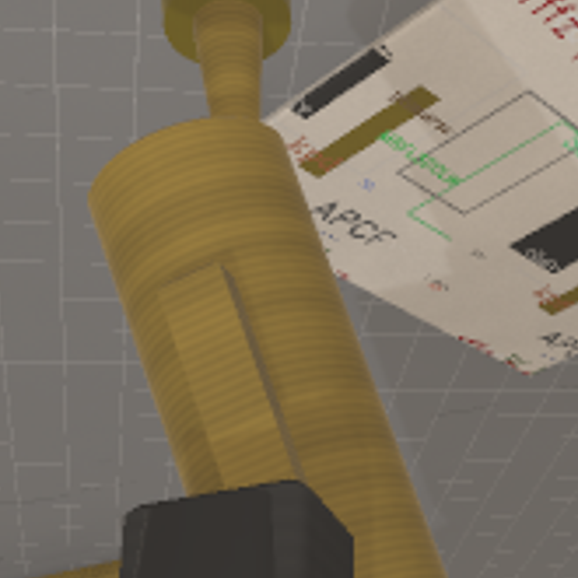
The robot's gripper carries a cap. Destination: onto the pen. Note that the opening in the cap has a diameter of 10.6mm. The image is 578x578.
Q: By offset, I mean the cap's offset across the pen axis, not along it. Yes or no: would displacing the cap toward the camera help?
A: No
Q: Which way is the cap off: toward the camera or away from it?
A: Toward the camera, 1.4 mm.
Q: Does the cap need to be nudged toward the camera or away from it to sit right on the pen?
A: Away from it
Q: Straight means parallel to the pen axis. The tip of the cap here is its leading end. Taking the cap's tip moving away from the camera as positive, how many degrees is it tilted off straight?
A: -7°
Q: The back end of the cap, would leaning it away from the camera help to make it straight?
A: No
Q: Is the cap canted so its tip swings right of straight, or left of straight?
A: Left
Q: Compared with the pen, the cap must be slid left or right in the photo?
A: Right
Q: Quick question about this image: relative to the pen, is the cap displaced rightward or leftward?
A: It's displaced leftward.
